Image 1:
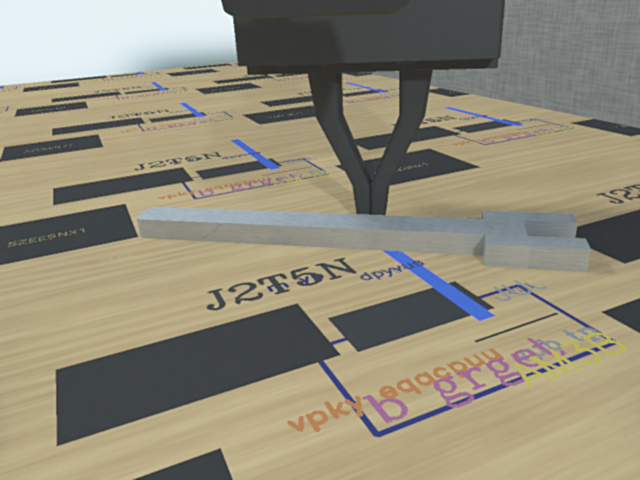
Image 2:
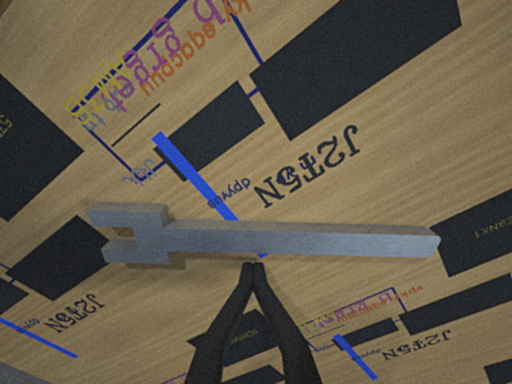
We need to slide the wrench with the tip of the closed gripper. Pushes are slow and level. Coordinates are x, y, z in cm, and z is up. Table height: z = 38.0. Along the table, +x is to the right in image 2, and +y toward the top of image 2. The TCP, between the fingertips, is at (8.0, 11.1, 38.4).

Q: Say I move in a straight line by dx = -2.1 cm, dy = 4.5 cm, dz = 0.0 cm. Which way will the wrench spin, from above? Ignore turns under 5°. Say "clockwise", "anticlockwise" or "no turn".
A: clockwise

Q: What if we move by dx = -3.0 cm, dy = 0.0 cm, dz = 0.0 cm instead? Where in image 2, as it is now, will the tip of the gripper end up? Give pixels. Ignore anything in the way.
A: (210, 268)

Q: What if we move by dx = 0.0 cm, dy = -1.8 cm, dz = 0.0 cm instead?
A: (253, 285)
